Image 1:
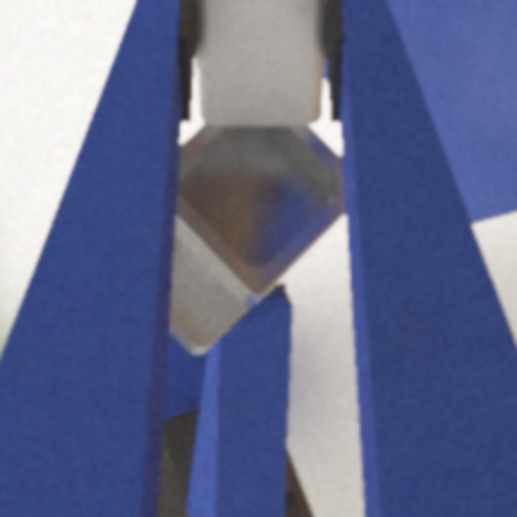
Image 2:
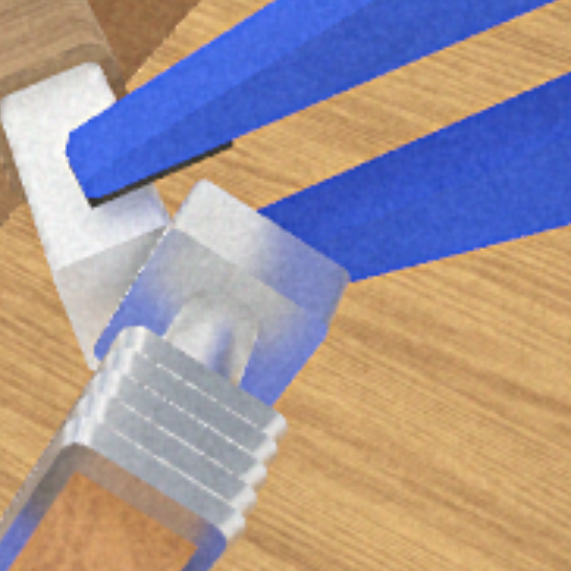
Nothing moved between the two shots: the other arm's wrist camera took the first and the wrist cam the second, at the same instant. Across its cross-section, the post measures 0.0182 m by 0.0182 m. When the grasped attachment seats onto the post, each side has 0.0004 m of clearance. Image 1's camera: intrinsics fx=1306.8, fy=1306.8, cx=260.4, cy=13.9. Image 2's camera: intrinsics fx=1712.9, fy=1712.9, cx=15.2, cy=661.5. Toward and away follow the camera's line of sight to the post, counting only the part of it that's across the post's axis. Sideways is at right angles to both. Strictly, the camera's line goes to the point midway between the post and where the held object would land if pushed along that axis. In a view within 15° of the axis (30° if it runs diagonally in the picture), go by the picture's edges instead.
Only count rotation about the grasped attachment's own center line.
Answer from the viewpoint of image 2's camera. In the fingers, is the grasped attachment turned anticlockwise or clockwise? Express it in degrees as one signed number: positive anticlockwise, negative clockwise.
-25
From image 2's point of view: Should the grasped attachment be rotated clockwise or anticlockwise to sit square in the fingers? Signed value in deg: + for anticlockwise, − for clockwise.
25
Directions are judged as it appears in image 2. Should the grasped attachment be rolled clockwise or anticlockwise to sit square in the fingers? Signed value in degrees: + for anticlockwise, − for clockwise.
25
